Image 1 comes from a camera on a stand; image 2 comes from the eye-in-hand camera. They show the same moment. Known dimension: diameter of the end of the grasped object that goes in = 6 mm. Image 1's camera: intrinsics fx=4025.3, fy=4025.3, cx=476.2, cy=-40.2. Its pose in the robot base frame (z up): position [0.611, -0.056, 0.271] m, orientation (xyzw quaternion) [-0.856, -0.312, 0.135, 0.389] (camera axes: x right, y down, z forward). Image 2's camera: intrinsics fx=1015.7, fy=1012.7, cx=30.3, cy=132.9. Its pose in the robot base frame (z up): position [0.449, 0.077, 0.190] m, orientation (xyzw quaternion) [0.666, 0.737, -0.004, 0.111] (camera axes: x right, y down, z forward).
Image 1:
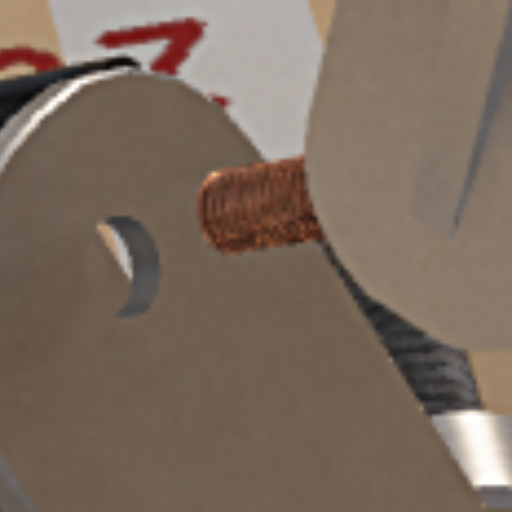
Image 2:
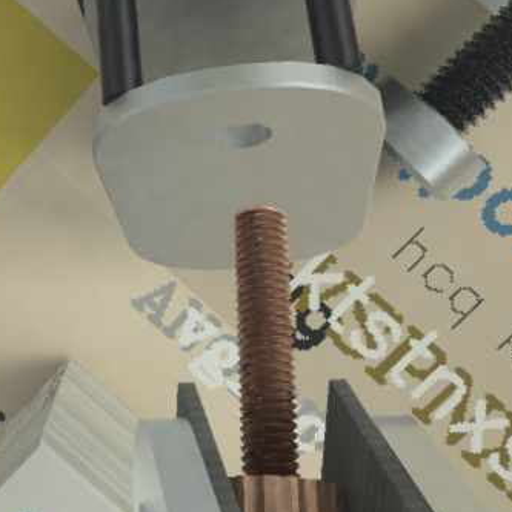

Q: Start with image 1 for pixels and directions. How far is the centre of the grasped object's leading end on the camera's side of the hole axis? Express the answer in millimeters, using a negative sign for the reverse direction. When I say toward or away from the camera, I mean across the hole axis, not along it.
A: 0.6

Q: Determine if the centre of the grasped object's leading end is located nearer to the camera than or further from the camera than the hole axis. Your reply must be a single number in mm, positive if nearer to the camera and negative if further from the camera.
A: 0.6

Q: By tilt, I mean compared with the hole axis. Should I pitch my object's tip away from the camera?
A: No.

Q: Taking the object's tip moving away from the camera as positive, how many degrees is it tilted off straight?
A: 5.9°
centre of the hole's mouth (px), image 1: [123, 267]
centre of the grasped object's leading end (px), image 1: [226, 212]
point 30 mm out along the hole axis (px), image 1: [442, 219]
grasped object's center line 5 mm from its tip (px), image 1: [273, 203]
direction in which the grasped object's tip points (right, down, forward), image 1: [-0.69, 0.16, 0.71]
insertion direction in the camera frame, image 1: [-0.76, 0.15, 0.63]
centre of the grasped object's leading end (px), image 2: [260, 215]
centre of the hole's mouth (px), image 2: [240, 136]
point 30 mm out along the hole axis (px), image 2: [272, 386]
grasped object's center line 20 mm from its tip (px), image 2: [267, 390]
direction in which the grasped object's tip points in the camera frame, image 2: [0.07, -0.88, 0.47]
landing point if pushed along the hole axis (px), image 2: [248, 126]
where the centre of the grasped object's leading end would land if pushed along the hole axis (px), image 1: [112, 230]
